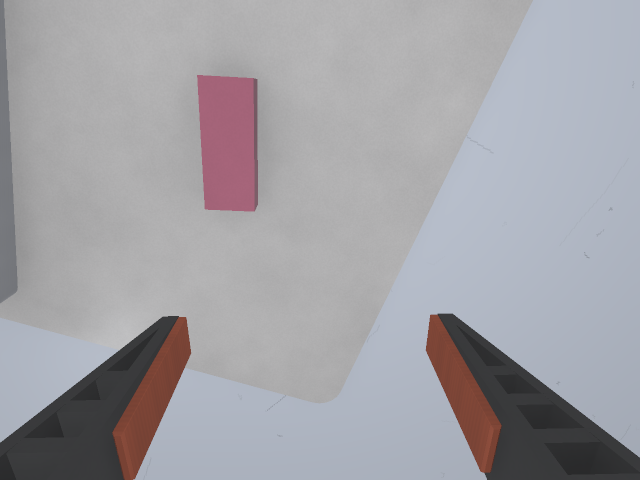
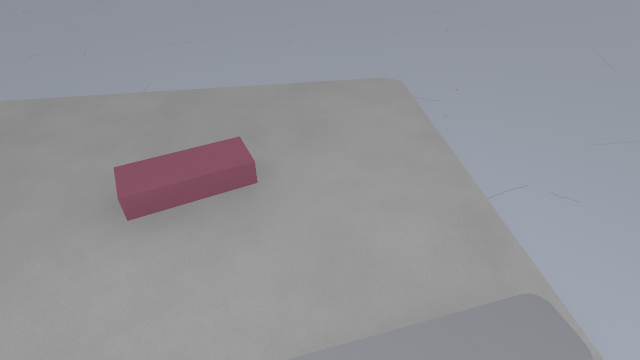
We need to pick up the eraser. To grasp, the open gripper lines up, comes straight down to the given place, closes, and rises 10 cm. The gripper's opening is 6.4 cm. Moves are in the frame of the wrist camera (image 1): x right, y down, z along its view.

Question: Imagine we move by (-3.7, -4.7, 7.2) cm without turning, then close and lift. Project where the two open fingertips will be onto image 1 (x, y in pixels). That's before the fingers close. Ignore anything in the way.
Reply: (161, 192) and (302, 192)

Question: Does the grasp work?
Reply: Yes
